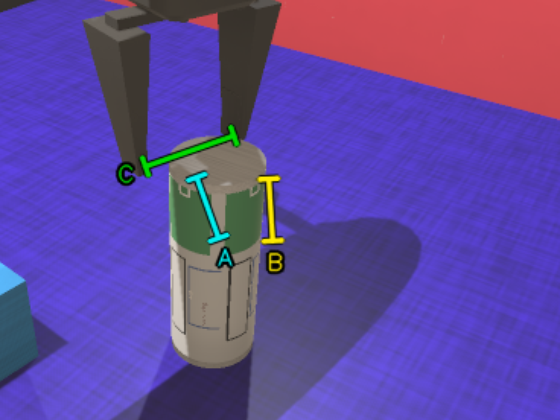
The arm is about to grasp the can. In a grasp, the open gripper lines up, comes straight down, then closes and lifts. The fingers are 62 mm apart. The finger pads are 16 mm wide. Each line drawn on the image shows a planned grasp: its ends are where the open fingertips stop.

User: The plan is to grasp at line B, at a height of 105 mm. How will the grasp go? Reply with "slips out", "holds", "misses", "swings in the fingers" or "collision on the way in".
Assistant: slips out
